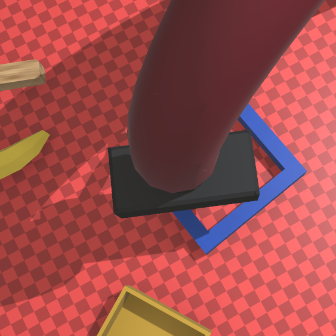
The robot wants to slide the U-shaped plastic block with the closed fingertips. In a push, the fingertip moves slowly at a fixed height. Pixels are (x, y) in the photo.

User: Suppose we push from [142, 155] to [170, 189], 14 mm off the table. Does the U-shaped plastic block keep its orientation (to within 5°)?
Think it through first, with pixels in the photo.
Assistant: In the photo, it goes mostly down.
The center of mass is at [234, 186].
The push's line passes left of the center of mass.
Pushing down, left of the center of mass, turns it counterclockwise.
Answer: No.
